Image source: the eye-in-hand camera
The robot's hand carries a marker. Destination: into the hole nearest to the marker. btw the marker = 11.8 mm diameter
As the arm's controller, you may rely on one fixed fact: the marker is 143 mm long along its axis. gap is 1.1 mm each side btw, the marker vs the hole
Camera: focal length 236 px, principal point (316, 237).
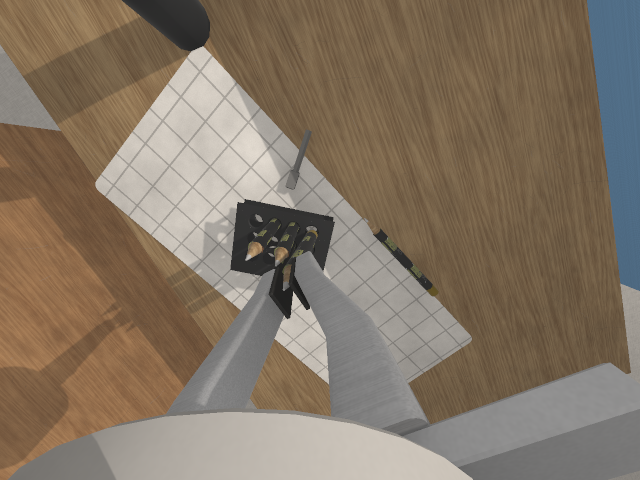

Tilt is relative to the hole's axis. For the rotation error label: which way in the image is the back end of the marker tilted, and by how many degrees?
Left, 4°
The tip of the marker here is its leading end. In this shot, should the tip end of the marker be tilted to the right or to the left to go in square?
It should be tilted to the left.
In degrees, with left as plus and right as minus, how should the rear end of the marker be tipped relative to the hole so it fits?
-4°
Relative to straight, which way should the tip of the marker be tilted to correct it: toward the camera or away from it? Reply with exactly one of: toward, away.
toward
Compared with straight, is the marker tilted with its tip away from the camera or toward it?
It's tilted with its tip away from the camera.
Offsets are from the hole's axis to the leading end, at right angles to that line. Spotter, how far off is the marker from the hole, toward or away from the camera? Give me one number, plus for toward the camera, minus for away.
-2.3 mm
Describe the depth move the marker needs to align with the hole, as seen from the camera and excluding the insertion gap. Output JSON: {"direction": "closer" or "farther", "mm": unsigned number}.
{"direction": "closer", "mm": 2.3}
